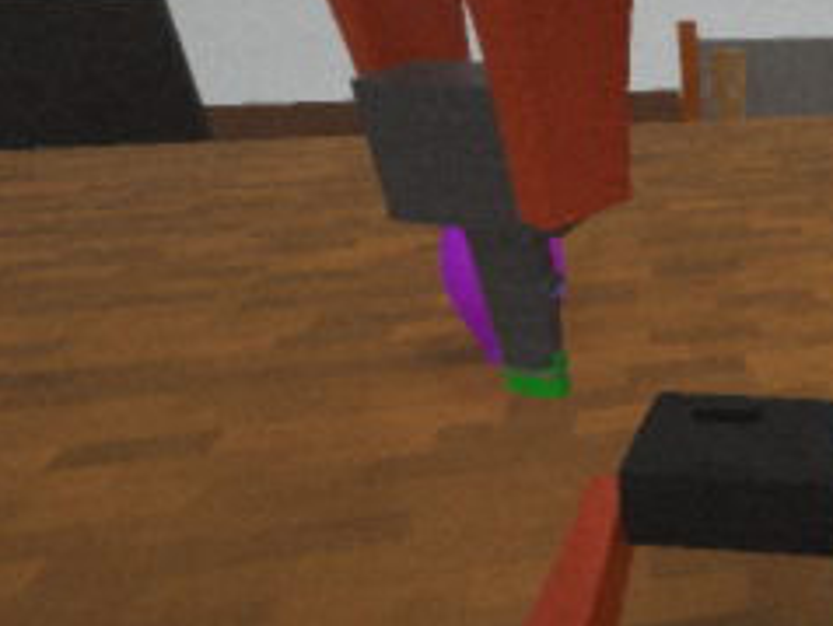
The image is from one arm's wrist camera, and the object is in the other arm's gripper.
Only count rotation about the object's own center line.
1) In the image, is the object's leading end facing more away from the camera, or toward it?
away
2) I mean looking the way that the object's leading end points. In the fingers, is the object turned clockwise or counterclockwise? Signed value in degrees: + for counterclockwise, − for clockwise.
25
